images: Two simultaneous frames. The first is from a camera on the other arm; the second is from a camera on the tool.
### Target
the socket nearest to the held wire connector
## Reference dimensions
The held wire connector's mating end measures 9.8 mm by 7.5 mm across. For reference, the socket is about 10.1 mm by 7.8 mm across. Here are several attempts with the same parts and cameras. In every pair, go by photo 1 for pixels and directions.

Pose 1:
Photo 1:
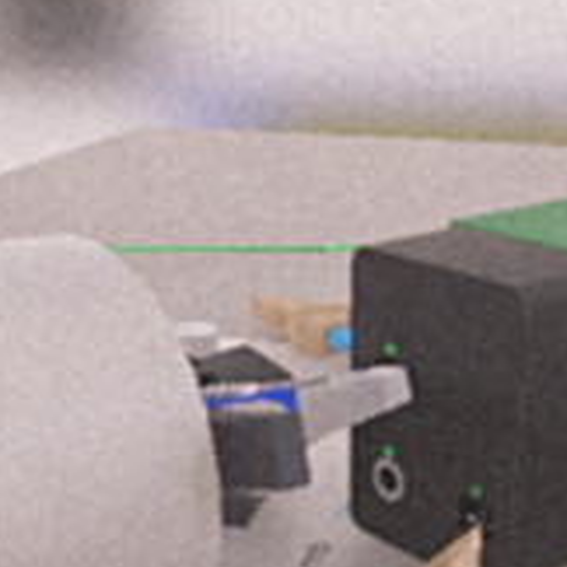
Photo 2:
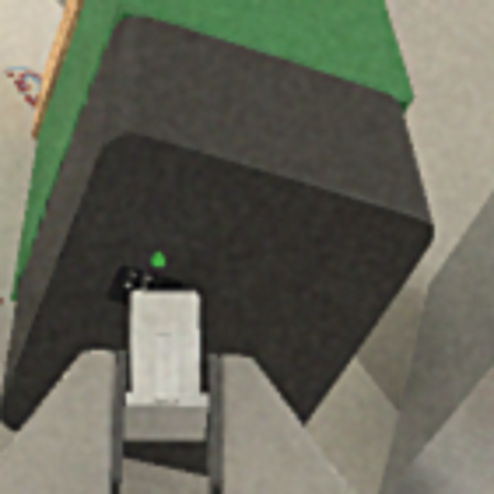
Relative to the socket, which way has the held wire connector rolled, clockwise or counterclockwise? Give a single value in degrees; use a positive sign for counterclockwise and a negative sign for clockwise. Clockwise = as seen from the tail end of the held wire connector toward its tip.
16.9
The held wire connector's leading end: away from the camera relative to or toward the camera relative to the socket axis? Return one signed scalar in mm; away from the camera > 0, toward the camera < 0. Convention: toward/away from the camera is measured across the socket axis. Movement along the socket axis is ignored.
-3
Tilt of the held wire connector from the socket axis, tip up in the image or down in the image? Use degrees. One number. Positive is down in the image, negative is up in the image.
-3.3
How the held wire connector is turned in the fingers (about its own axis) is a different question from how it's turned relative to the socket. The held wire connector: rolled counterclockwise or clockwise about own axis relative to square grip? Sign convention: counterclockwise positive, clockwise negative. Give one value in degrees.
0.0
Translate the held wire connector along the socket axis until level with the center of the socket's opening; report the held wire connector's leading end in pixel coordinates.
(400, 381)

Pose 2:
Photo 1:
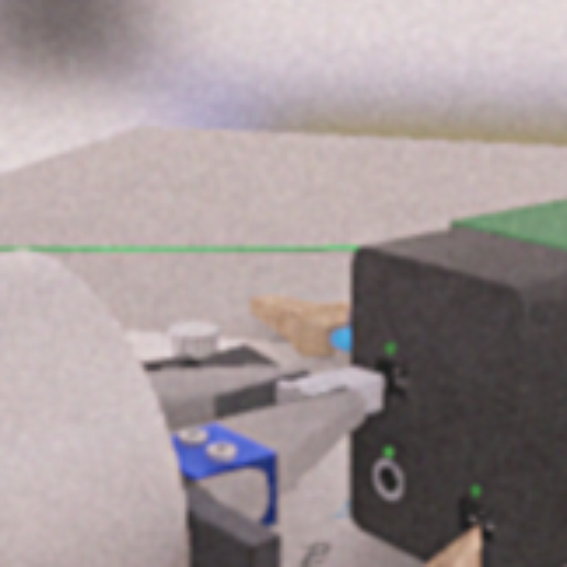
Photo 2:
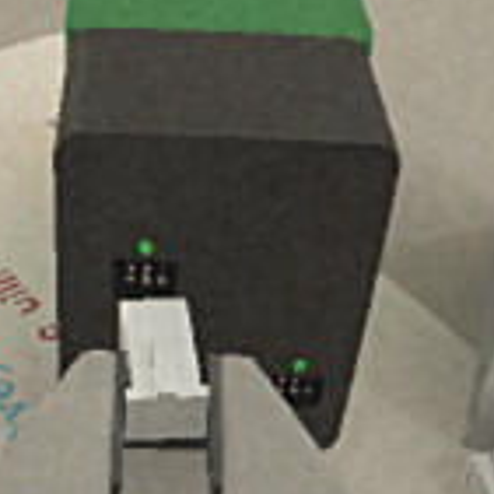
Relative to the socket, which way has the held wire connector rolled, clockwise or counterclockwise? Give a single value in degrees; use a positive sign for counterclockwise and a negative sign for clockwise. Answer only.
0.0
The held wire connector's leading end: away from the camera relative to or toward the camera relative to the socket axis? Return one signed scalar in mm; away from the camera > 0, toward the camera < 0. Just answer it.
-1
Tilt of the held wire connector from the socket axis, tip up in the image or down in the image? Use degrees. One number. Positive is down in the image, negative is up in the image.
0.2
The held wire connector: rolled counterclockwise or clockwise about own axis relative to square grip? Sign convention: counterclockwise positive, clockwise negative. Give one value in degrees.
0.1
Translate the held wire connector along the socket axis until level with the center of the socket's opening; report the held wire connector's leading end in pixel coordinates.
(395, 378)

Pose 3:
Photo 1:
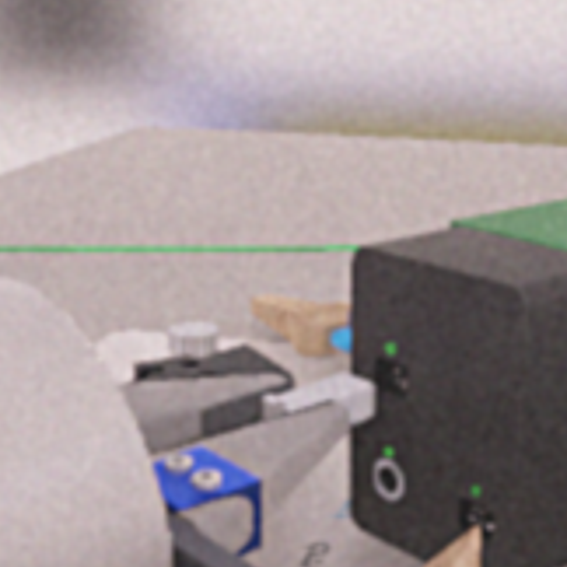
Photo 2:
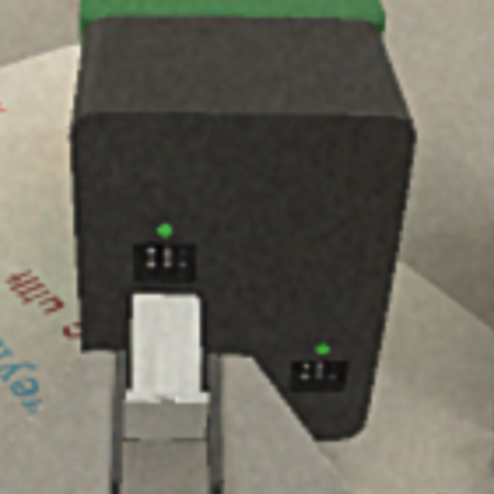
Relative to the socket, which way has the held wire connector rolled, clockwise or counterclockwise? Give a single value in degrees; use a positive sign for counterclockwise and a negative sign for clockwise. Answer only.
-2.3
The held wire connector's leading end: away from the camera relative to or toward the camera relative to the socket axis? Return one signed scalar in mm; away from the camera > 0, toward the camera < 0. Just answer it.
1
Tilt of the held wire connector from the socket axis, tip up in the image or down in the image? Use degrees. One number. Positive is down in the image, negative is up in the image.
-3.8
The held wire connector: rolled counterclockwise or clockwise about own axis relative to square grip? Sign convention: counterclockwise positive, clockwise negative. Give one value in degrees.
0.0
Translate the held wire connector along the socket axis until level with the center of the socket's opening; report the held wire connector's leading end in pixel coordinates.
(391, 383)

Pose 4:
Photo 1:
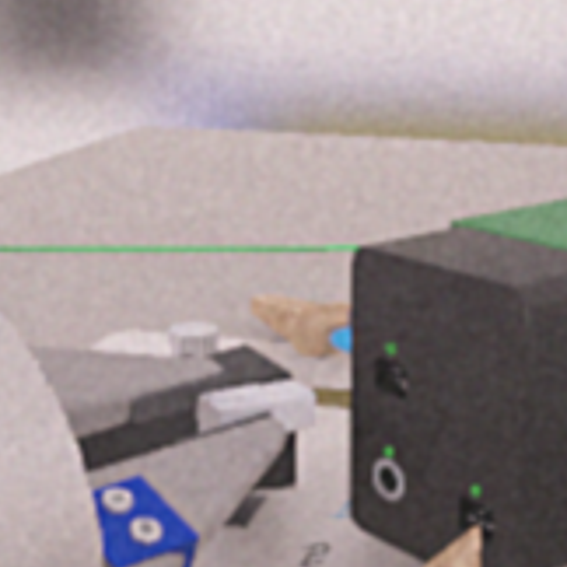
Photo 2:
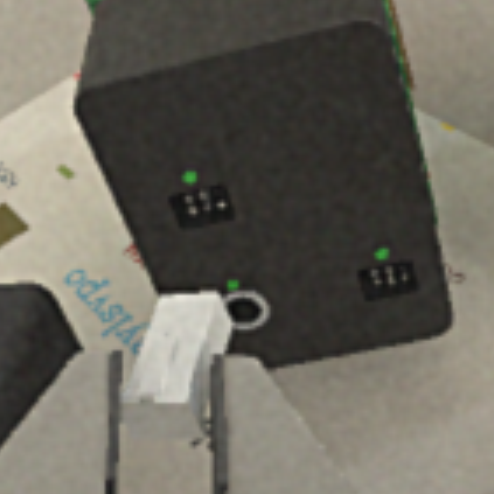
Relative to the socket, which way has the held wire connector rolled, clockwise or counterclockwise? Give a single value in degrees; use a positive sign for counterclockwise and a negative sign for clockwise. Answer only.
1.3
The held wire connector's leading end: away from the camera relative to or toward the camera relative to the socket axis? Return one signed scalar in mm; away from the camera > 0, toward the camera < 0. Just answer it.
0
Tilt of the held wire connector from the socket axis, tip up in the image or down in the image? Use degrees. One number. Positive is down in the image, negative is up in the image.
5.2
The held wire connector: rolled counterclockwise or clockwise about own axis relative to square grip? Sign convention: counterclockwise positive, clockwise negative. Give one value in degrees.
23.3
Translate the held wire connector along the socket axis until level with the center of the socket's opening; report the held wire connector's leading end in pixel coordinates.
(390, 377)
